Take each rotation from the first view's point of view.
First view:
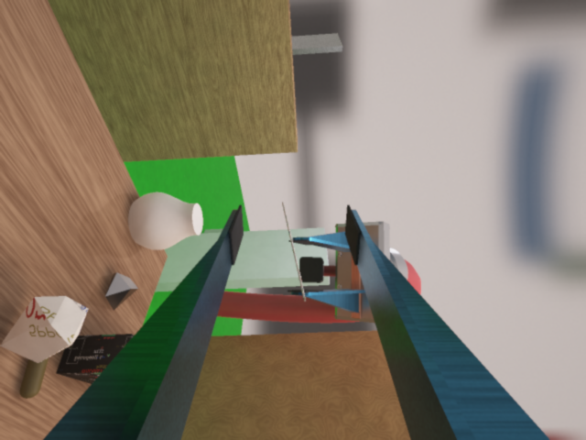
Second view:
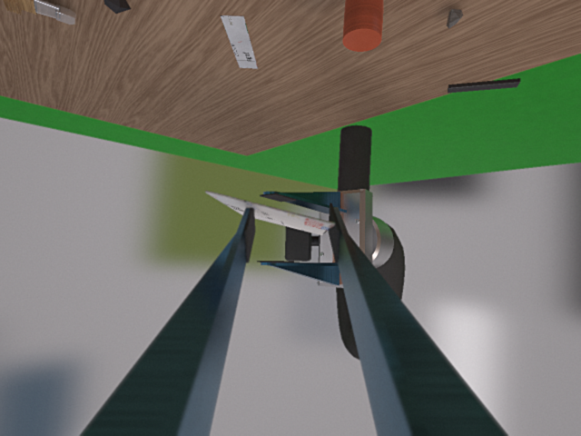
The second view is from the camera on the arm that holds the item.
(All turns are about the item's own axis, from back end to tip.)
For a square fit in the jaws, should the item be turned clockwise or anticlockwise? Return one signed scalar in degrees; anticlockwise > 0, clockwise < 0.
-14

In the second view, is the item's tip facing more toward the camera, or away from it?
away

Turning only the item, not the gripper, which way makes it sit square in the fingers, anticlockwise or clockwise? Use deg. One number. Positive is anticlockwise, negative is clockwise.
-14
